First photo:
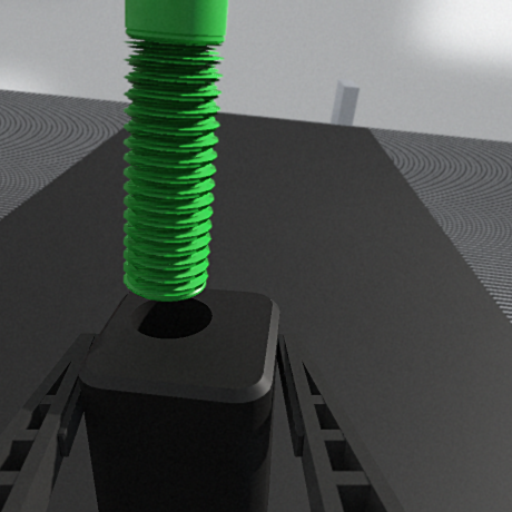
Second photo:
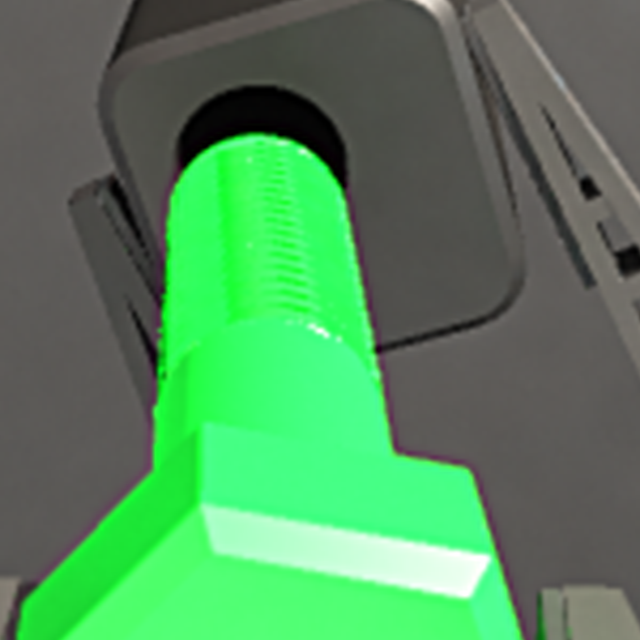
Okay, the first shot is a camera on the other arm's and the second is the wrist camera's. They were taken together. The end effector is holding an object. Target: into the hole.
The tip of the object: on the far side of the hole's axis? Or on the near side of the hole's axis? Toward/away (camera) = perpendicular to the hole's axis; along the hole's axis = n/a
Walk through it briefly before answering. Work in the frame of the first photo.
The first photo: tip at (165, 282), hole at (171, 316)
The second photo: tip at (256, 219), hole at (260, 169)
Let g be the gap along the axis, d the offset away from the first photo's camera, and s the offset to the right in the first photo
s ≈ -1.1 mm
In the first photo it looks 8.0 mm out along the axis: 0.85 g + 0.52 d = 8.0
In the second photo it looks 5.5 mm out along the axis: 0.34 g - 0.72 d - 0.61 s = 5.5
Solving: g = 10.5 mm, d = -1.8 mm
Answer: Near side
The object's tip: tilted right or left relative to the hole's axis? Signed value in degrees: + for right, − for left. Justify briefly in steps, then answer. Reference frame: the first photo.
Tip at (165, 282)
50 mm back along its center line: (174, 57)
If it were straight, that would be at (153, 57)
The difference has a component of 20.5 px right
At about 5.11 px/mm, that's 20.5 / 5.11 = 4.0 mm
Its back end leans asin(4.0 / 50) = 5° that way, so its tip points left
Answer: -5
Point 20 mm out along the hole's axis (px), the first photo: (168, 242)
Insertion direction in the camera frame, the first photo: [0.00, 0.90, 0.44]
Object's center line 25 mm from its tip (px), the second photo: (261, 300)
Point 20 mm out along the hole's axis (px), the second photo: (252, 233)
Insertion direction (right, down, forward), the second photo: [0.00, -0.42, 0.91]
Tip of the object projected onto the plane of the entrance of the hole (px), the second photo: (260, 186)
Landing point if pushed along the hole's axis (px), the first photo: (167, 320)
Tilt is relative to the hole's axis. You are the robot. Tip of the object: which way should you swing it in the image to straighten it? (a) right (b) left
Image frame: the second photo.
a
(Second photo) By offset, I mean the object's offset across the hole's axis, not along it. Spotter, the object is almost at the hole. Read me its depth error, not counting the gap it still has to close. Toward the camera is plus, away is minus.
-2.0 mm
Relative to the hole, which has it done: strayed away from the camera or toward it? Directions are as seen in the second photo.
away
